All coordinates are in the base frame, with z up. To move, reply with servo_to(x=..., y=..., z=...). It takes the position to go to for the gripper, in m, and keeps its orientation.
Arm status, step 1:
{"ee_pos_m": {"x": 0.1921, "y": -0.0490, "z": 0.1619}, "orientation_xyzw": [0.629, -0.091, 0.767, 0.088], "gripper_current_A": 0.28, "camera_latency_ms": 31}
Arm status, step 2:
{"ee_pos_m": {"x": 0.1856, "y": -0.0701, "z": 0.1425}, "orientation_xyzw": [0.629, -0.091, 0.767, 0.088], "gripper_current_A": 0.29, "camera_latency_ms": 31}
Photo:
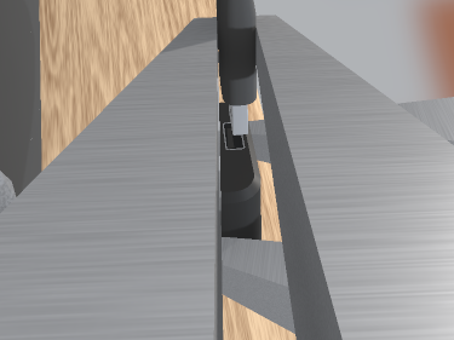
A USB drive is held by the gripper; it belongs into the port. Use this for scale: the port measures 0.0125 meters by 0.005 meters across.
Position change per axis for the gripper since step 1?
{"x": -0.0065, "y": -0.0211, "z": -0.0194}
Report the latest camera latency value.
31 ms
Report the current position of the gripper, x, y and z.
{"x": 0.1856, "y": -0.0701, "z": 0.1425}
